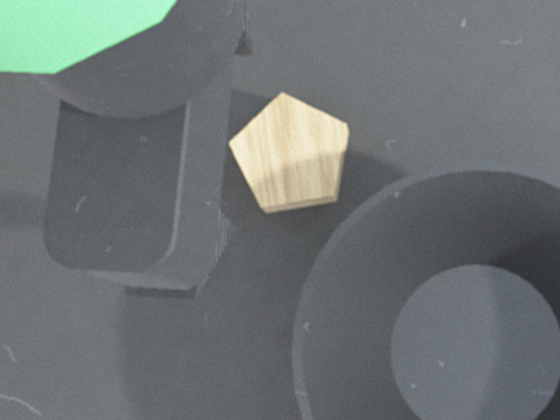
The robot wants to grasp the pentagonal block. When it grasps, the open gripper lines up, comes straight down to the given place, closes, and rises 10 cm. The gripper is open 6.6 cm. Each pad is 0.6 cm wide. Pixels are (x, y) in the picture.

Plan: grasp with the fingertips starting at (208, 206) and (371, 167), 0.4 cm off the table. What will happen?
It's held firmly, and lifts cleanly.
